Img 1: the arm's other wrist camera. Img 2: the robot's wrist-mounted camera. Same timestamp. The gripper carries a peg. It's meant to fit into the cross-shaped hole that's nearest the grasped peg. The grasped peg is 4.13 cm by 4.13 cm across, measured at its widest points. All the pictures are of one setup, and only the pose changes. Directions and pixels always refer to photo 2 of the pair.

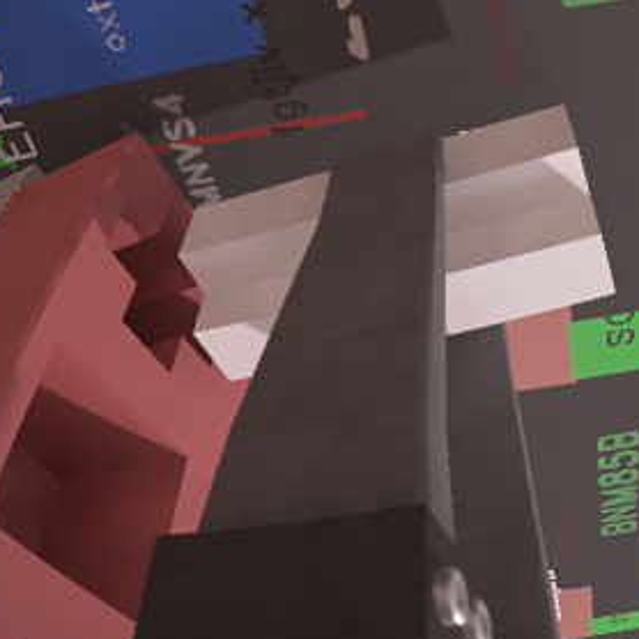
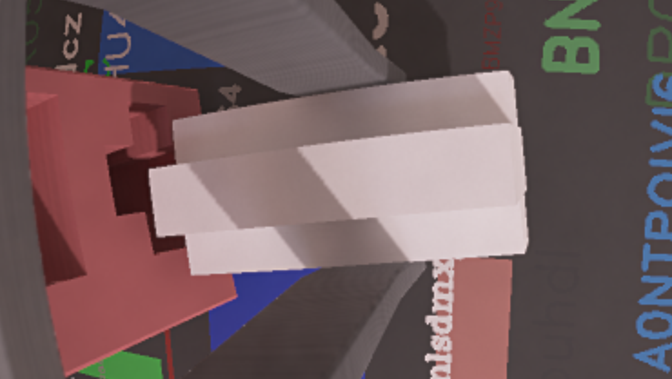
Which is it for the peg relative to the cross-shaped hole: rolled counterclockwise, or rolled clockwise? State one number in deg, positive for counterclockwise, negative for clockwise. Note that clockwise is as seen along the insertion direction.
1
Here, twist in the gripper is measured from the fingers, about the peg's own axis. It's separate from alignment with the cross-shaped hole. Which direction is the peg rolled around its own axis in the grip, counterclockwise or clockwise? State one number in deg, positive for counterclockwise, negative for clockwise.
1
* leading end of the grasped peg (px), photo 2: [197, 195]
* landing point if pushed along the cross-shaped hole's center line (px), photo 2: [163, 204]

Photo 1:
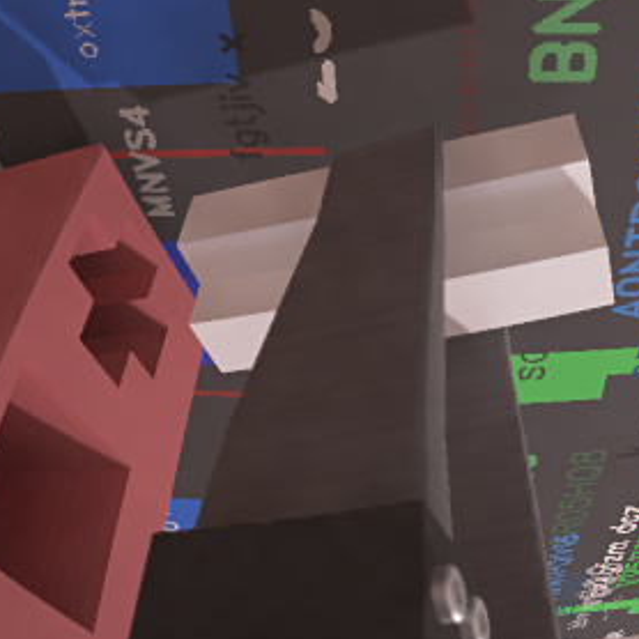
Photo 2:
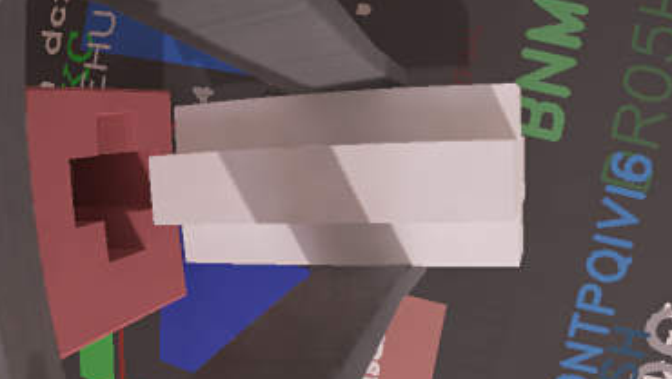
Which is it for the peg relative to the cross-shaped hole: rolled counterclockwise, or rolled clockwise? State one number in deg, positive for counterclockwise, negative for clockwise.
0
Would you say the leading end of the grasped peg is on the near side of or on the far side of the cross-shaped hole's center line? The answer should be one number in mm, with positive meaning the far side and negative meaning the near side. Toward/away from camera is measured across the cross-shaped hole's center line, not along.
0
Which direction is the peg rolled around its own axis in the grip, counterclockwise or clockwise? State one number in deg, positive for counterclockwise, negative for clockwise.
3
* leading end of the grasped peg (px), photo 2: [195, 181]
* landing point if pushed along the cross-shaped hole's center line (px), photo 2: [119, 185]

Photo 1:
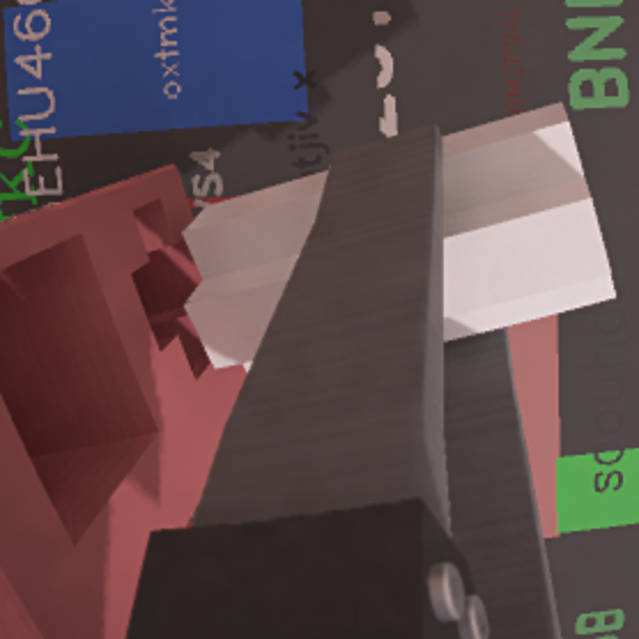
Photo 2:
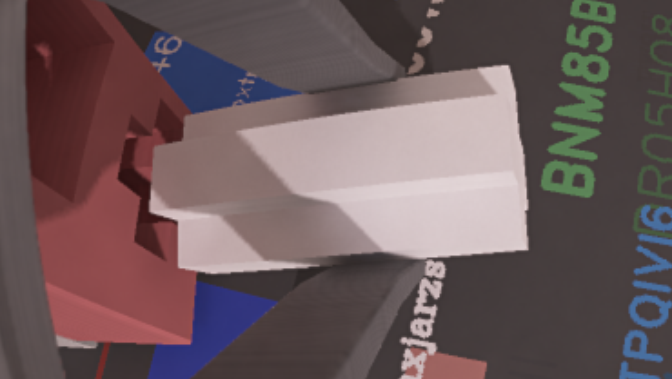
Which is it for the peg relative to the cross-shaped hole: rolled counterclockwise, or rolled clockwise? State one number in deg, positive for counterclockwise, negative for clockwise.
10
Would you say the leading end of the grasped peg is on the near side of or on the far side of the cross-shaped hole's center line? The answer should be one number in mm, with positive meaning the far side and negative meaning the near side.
-1
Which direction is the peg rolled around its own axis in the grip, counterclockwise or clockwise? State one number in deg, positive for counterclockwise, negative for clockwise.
-16
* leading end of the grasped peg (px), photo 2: [197, 195]
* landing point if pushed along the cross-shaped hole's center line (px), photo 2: [160, 198]
